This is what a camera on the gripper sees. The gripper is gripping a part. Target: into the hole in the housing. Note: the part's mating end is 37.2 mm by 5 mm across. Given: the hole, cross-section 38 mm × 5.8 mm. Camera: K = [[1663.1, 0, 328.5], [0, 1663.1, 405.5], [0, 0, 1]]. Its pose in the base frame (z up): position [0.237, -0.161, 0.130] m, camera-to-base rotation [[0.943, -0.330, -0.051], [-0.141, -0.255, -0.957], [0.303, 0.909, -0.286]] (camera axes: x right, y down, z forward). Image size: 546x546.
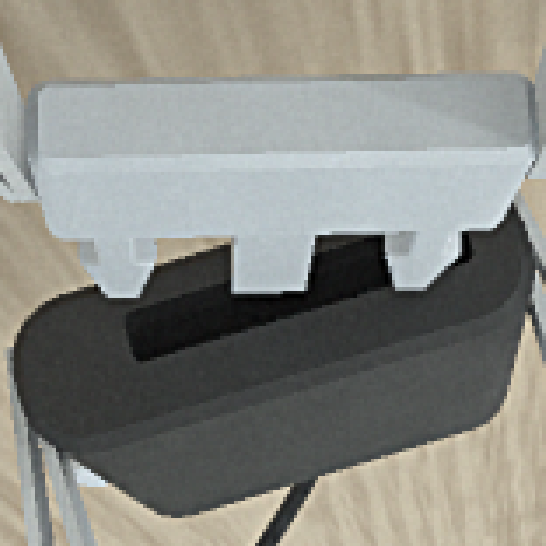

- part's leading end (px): x=267, y=269
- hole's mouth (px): x=298, y=286
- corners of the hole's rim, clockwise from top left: x=120, y=313, x=460, y=209, x=476, y=259, x=135, y=364
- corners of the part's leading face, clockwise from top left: x=104, y=250, x=426, y=242, x=429, y=288, x=105, y=297
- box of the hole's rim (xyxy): [120, 209, 476, 364]
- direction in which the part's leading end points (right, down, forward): [-0.07, 0.22, 0.97]

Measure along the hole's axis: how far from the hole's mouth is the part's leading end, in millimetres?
Unclear when looking along the axis: probably 0 to 10 mm. A look from the side would settle it.
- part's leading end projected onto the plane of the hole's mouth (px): x=272, y=283
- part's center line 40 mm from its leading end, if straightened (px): x=218, y=144

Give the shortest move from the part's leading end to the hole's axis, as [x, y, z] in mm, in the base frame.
[2.4, -0.3, 1.3]

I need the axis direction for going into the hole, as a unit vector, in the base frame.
[-0.05, -0.99, -0.11]

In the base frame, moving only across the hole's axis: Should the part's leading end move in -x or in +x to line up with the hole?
+x

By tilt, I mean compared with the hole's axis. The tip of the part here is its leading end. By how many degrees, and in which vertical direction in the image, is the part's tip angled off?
3° down

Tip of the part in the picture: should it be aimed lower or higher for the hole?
higher

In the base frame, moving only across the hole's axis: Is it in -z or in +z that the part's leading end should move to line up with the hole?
+z

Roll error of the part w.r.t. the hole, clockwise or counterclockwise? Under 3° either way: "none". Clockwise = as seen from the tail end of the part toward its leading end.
clockwise

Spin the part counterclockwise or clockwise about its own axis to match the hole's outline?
counterclockwise
